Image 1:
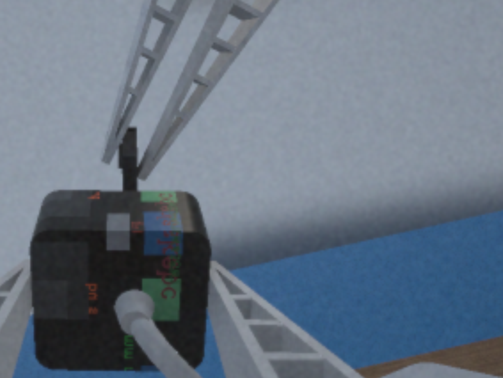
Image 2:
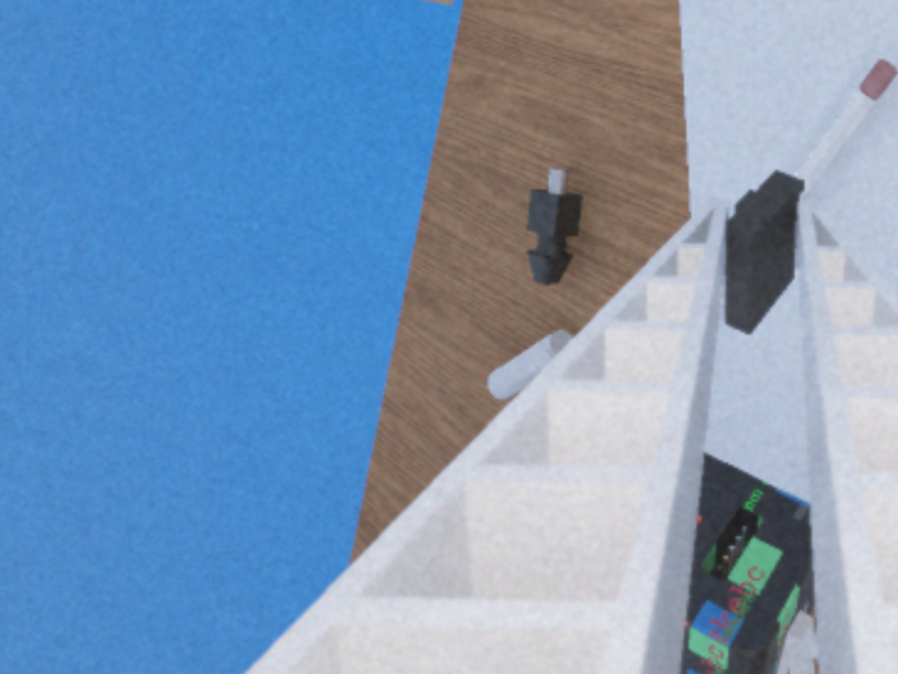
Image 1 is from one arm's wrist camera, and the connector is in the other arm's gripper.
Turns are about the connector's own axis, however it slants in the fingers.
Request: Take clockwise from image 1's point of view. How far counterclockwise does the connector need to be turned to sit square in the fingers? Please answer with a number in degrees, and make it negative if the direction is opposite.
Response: -29.4
